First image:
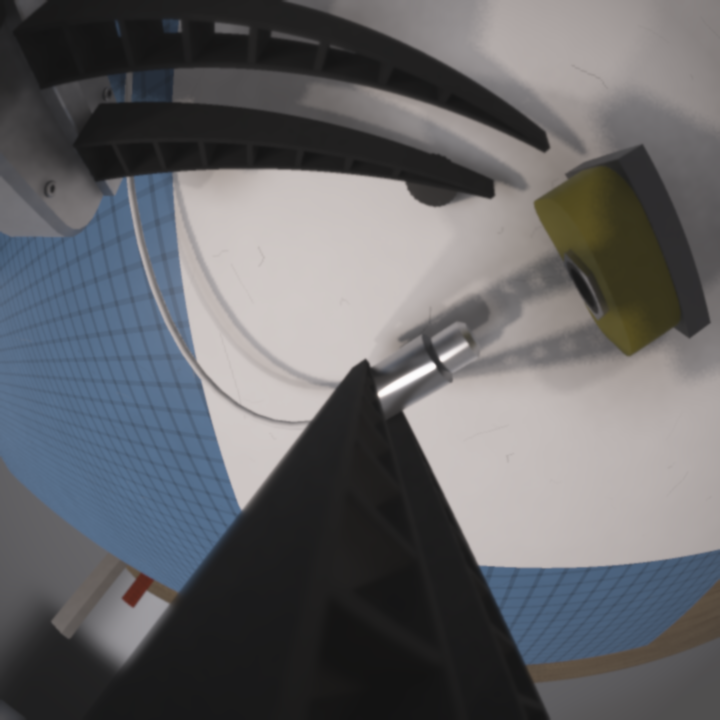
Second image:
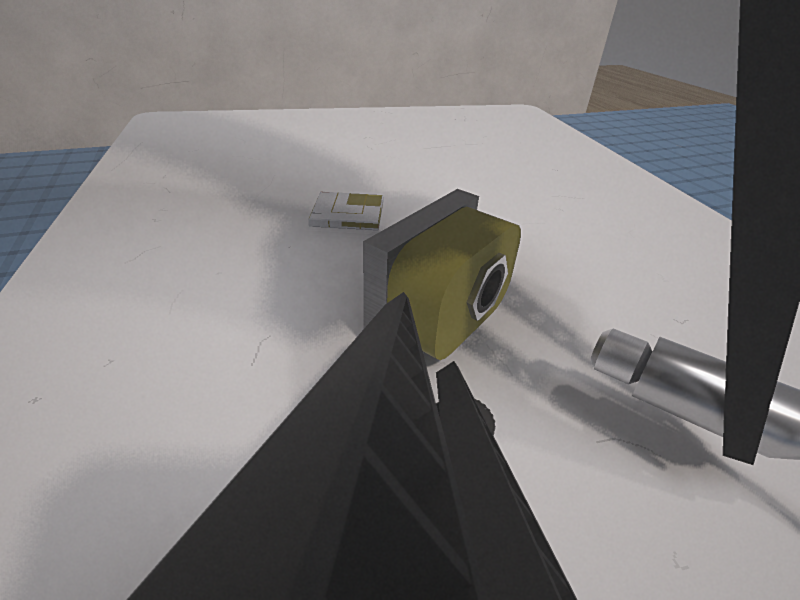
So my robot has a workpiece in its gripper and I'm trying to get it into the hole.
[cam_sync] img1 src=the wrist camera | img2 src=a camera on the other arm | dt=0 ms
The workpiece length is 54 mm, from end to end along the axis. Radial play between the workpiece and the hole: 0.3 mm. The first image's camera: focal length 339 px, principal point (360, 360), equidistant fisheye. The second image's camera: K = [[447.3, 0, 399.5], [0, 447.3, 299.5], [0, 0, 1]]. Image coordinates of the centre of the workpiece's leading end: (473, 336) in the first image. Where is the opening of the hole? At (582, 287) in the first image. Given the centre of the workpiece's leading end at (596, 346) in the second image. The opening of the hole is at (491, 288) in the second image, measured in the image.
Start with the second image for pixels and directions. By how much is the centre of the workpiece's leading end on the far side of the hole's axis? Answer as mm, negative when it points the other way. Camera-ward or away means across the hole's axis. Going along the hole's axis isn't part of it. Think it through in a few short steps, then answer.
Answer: The second image: tip at (596, 346), hole at (491, 288)
The first image: tip at (473, 336), hole at (582, 287)
Let g be the gap along the axis, d the offset away from the second image's camera, and s the offset downward in the second image
s ≈ 2.9 mm
In the second image it looks 36.1 mm out along the axis: 0.95 g + 0.31 d = 36.1
In the first image it looks -5.0 mm across the axis (down is positive): 0.51 d - 0.86 s = -5.0
Solving: g = 39.6 mm, d = -4.9 mm
Answer: -4.9
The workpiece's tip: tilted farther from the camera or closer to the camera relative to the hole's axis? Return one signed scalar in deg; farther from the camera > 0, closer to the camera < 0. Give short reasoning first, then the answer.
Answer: Tip at (596, 346)
30 mm back along its center line: (708, 392)
If it were straight, that would be at (705, 395)
The difference has a component of 0.4 px closer to the camera
At about 0.57 px/mm, that's 0.4 / 0.57 = 0.7 mm
Its back end leans asin(0.7 / 30) = 1° that way, so its tip points farther from the camera
Answer: 1
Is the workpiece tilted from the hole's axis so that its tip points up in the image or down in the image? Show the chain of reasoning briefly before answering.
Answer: Tip at (596, 346)
30 mm back along its center line: (708, 392)
If it were straight, that would be at (705, 395)
The difference has a component of 4.3 px up in the image
At about 3.69 px/mm, that's 4.3 / 3.69 = 1.2 mm
Its back end leans asin(1.2 / 30) = 2° that way, so its tip points down in the image
Answer: Down
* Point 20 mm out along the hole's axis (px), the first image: (532, 318)
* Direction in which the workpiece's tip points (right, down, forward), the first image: [0.76, -0.50, -0.41]
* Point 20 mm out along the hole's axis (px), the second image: (543, 312)
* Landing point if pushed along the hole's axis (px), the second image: (483, 294)
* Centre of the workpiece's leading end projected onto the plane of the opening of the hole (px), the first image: (575, 272)
